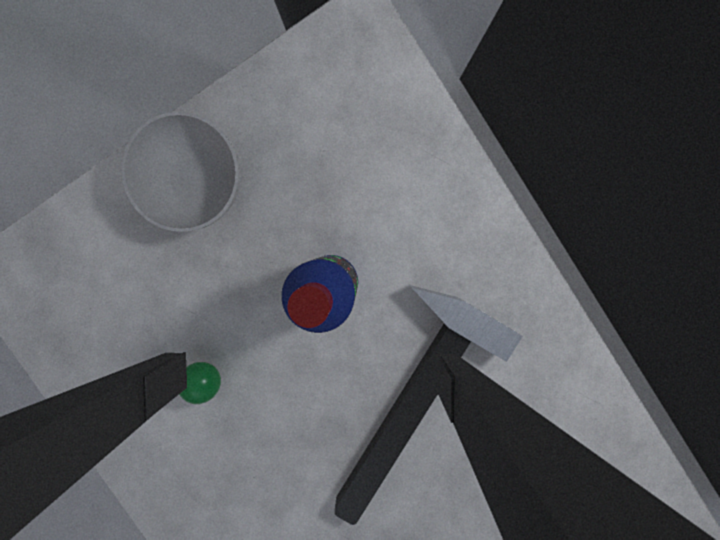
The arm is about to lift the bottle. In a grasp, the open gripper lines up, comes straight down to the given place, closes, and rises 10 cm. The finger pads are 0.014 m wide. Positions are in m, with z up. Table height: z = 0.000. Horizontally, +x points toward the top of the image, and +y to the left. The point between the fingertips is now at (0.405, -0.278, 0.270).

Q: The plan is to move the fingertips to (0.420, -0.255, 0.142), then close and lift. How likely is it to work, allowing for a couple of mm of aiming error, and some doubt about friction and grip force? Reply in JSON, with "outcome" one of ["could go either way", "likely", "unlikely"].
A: {"outcome": "likely"}

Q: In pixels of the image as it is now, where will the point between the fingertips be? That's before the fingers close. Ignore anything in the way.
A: (303, 290)
